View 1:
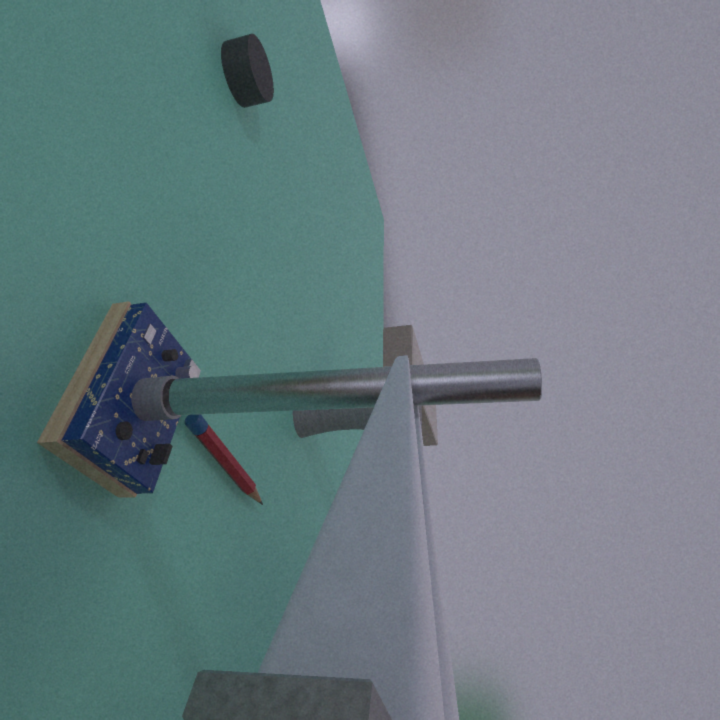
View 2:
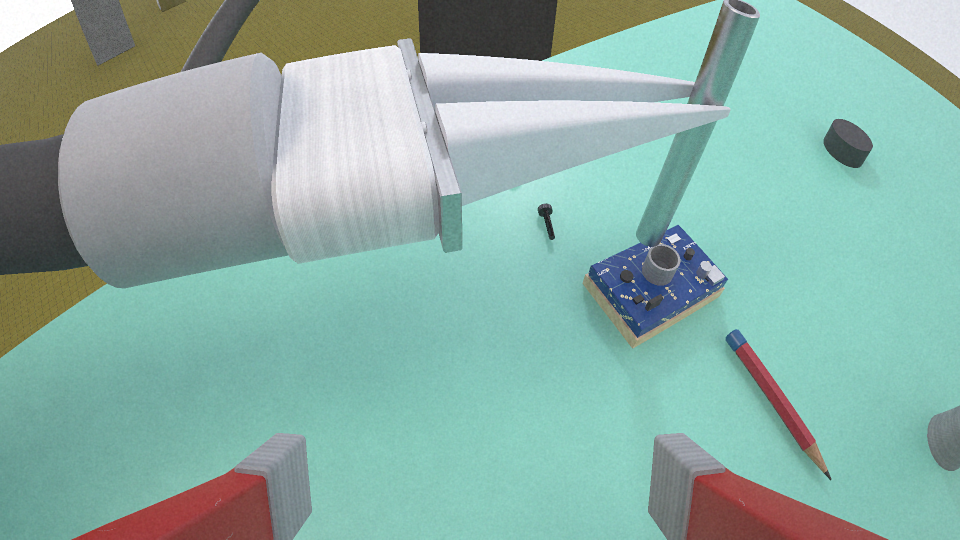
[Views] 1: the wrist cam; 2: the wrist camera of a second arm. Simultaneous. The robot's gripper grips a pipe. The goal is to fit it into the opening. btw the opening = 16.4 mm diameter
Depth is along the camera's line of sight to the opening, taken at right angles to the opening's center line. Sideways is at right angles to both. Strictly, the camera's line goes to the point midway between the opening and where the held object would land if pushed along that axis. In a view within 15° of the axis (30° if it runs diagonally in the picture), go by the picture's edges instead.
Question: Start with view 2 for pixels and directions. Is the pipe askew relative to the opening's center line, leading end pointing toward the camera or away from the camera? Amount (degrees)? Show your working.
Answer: If it were straight, the pipe would be seen about 45° from end-on
It's seen about 43° from end-on
Its tail end leans 45 - 43 = 2° toward the camera, so its leading end points away from the camera
So: Away, 2 degrees
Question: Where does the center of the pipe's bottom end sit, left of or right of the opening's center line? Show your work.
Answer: Leading end at (648, 235), opening at (664, 257)
Gap along the axis ≈ 11.4 mm
Pushed straight in, it lands at (643, 249)
Its miss has a component of 22.6 px left
Scale that way ≈ 1.77 px/mm
Offset = 22.6 / 1.77 = 12.8 mm
So: Left
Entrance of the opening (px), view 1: (174, 397)
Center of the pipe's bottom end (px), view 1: (179, 396)
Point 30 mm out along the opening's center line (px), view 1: (236, 392)
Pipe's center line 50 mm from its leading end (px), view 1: (296, 391)
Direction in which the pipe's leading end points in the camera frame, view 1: [-0.97, 0.06, 0.22]
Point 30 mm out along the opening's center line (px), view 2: (681, 221)
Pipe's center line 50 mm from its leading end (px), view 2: (677, 170)
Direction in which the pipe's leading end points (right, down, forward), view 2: [-0.04, 0.57, 0.82]
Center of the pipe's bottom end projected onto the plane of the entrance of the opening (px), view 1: (155, 398)
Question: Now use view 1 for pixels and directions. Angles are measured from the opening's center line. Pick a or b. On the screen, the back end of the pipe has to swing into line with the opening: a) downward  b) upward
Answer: b
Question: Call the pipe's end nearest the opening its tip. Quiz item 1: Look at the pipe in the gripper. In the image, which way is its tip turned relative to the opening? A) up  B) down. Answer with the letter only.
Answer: A
